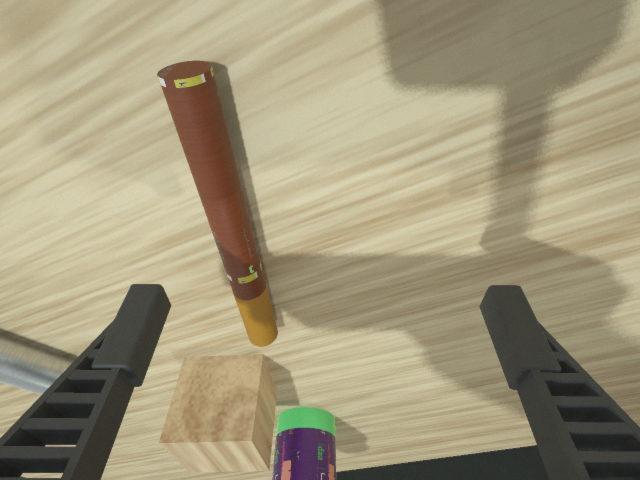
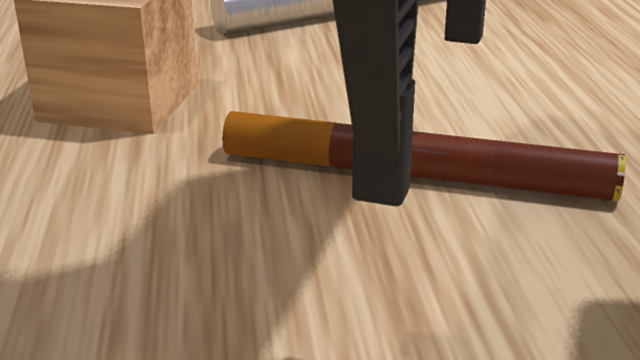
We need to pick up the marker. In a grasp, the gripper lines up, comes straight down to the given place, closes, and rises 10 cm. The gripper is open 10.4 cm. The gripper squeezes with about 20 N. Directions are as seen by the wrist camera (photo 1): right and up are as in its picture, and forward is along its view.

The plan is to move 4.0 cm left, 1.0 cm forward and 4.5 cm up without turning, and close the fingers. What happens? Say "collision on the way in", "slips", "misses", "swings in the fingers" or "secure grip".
secure grip
